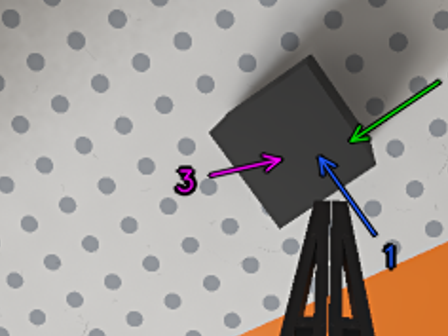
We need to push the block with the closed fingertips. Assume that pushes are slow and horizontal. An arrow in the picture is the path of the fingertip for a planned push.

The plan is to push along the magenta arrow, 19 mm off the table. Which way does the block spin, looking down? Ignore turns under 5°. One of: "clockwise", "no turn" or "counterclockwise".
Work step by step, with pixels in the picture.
The push goes from (210, 175) to (279, 159).
In the picture, it goes mostly right.
The center of mass is at (296, 135).
The push's line passes below the center of mass.
Pushing right, below the center of mass, turns it counterclockwise.
Answer: counterclockwise
